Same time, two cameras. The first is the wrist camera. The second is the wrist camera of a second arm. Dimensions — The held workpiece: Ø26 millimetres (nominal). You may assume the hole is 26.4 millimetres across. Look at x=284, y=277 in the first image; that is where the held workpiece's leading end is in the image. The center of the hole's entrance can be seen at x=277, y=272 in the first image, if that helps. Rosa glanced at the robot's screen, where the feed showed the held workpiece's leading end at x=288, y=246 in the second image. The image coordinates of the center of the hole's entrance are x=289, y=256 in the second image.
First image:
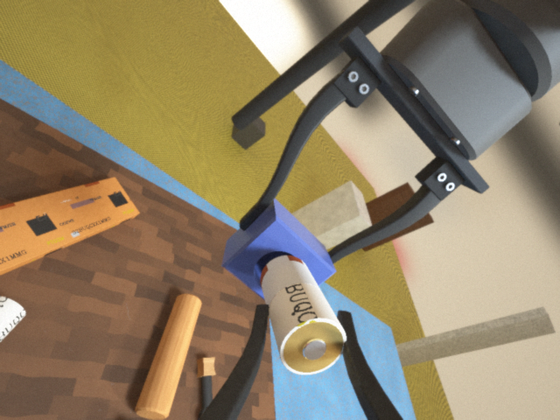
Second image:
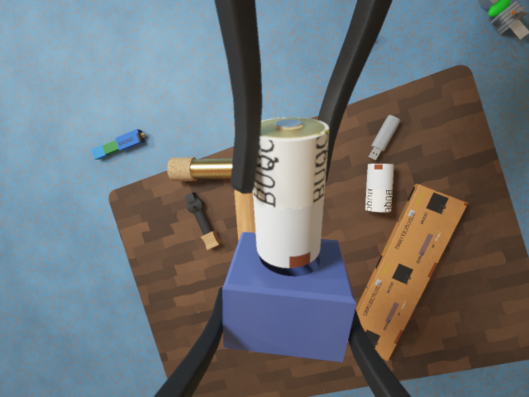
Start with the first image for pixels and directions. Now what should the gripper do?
Tilt the held workpiece's rear end 8° left, pivoting on its tip. Shift the held workpiece 0.32 cm left and 0.10 cm to the far side. Then push it straight in.
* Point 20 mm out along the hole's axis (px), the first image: x=280, y=294
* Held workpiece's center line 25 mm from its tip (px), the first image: x=296, y=306
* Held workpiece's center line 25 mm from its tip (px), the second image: x=288, y=193
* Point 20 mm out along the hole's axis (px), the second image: x=293, y=215
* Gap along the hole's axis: 0.72 cm
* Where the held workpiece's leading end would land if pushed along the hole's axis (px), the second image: x=286, y=260
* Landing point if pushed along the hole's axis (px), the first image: x=283, y=269

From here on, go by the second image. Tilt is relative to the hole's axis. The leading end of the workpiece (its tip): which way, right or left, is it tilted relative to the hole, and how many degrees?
Right, 4°

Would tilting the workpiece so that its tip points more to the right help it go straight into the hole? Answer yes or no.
no
